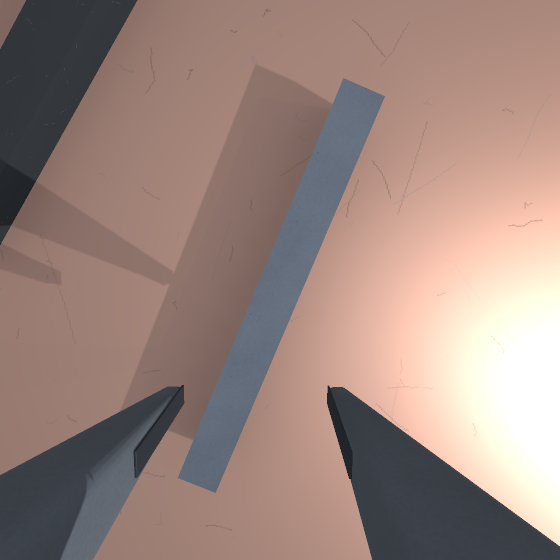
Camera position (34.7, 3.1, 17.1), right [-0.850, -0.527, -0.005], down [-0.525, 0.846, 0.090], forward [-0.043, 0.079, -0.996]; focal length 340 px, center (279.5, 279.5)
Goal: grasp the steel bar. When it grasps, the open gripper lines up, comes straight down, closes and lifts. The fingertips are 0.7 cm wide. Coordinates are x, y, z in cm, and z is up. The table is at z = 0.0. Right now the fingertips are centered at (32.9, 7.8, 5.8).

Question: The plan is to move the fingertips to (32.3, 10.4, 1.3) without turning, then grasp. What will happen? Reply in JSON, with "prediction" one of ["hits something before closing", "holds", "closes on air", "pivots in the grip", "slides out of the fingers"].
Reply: {"prediction": "pivots in the grip"}

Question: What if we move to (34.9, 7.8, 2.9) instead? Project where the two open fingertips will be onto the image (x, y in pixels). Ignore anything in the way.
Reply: (162, 339) and (277, 340)

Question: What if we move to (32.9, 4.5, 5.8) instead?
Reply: (233, 313) and (380, 313)

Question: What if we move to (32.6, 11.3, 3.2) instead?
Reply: (166, 439) and (281, 439)

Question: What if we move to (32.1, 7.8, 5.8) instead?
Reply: (204, 406) and (347, 407)

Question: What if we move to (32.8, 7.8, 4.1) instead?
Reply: (199, 376) and (323, 377)
